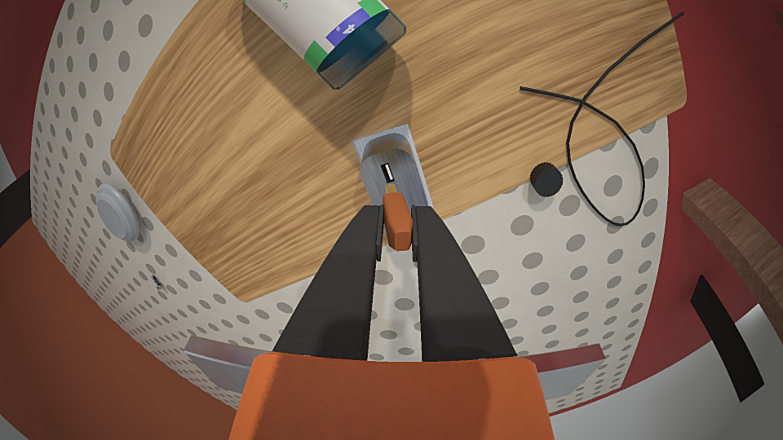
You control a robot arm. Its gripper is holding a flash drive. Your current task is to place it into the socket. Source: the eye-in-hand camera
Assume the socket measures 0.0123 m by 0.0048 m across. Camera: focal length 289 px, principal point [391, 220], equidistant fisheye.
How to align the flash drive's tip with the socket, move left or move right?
left

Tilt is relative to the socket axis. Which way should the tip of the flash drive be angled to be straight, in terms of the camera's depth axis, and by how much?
Toward the camera, 2°

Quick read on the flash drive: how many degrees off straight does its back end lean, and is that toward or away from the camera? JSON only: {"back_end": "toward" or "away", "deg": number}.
{"back_end": "toward", "deg": 2}

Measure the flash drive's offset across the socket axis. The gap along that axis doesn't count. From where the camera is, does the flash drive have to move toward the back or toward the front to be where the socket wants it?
front

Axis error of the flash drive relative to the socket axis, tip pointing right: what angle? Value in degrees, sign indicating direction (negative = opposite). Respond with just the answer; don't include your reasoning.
-6

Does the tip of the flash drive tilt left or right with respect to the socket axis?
left

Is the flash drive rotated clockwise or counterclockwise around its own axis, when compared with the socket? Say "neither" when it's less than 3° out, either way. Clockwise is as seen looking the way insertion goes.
clockwise

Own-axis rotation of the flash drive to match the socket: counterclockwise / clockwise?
counterclockwise
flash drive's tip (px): [390, 194]
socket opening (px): [387, 173]
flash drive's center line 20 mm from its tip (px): [395, 214]
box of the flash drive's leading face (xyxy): [385, 183, 394, 205]
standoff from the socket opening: 22.9 mm
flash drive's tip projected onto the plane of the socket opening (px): [389, 176]
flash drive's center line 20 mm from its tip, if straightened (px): [390, 215]
